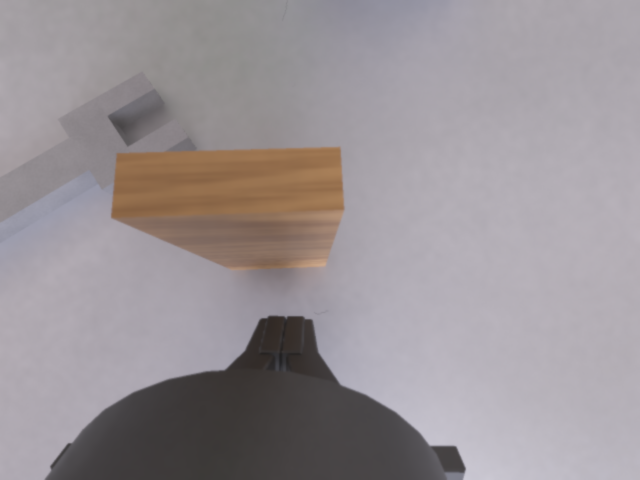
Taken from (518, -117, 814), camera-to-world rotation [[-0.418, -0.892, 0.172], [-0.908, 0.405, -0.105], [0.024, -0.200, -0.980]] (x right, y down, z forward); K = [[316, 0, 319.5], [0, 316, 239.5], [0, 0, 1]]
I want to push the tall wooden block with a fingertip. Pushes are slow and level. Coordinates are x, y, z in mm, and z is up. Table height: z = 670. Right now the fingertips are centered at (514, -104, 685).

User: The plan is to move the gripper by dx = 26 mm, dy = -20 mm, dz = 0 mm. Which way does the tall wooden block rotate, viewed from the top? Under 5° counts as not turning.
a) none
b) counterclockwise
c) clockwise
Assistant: b

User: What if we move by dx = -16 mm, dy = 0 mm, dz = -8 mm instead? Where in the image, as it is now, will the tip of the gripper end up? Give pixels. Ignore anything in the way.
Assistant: (303, 363)

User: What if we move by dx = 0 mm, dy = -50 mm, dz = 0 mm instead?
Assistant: (397, 275)
